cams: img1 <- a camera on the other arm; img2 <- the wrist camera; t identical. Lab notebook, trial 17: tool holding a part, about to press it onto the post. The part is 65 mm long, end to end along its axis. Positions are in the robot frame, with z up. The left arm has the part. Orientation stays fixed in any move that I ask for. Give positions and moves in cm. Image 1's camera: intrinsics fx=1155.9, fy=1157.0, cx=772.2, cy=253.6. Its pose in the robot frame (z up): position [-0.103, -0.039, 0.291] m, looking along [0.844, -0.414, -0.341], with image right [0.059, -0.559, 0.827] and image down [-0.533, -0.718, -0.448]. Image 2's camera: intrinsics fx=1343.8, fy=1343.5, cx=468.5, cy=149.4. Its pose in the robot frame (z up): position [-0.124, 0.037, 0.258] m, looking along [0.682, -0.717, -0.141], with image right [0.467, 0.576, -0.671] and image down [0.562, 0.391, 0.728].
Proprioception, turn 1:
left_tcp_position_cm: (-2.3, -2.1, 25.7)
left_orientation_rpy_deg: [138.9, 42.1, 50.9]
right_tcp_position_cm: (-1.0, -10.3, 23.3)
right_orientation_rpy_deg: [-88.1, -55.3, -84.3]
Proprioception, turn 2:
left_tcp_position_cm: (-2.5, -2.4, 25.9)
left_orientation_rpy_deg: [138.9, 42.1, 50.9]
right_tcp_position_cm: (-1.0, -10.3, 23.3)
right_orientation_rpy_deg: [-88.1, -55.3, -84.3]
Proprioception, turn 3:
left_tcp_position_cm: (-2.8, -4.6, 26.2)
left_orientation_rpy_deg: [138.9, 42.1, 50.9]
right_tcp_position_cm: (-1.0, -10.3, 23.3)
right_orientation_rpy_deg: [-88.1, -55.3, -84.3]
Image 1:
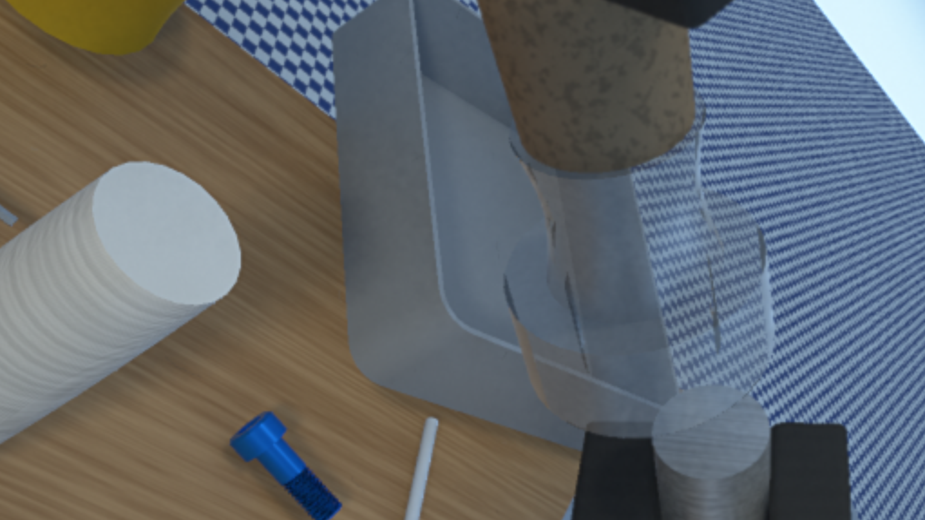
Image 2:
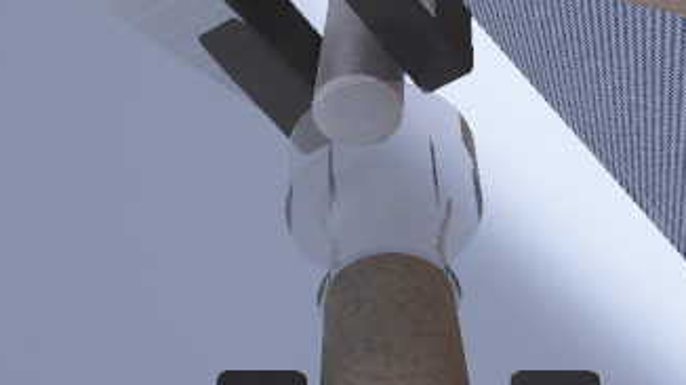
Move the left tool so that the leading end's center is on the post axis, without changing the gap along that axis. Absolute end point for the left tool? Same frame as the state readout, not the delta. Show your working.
Now at (-2.8, -4.6, 26.2)
Move by (0.1, -0.3, 0.4)
x: -2.8 + 0.1 = -2.7
y: -4.6 - 0.3 = -4.9
z: 26.2 + 0.4 = 26.6
Answer: (-2.7, -4.9, 26.6)

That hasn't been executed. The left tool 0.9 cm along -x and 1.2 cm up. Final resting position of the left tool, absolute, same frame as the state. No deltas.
(-3.7, -4.6, 27.4)
